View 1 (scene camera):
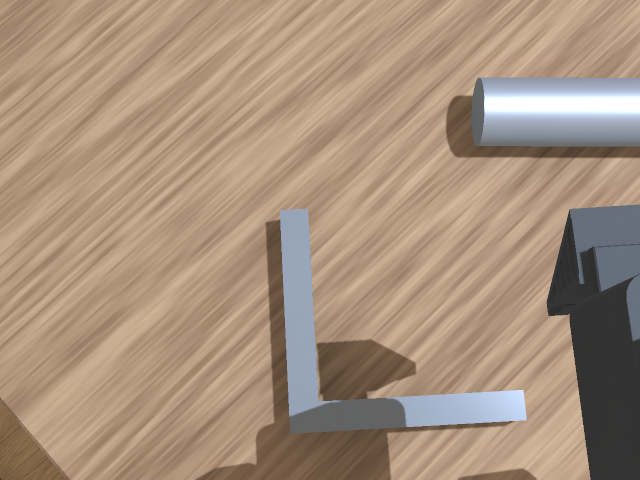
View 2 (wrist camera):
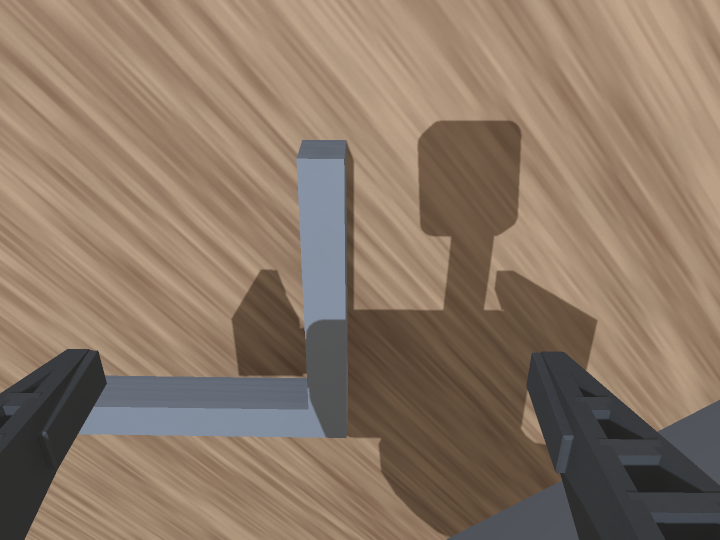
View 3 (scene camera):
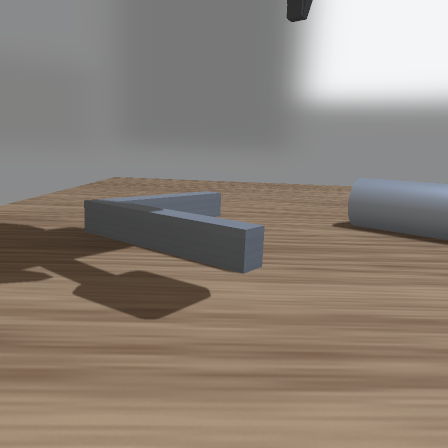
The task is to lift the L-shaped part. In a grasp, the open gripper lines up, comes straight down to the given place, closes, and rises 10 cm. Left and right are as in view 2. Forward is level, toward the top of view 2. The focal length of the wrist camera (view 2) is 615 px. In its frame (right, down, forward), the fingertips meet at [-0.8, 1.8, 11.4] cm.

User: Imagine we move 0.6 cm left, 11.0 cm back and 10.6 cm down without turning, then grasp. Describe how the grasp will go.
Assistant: A finger hits the L-shaped part on the way in.

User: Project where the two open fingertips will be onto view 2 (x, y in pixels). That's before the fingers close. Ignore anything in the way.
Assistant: [236, 413] and [422, 415]

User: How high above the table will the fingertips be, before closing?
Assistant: 1.0 cm

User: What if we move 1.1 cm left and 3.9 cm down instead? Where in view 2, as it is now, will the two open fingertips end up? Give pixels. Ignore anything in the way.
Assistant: [118, 263] and [444, 265]

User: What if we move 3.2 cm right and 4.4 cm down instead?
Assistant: [297, 255] and [616, 256]

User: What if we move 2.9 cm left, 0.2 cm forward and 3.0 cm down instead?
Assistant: [23, 274] and [369, 275]

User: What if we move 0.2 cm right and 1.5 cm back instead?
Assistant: [128, 426] and [528, 429]
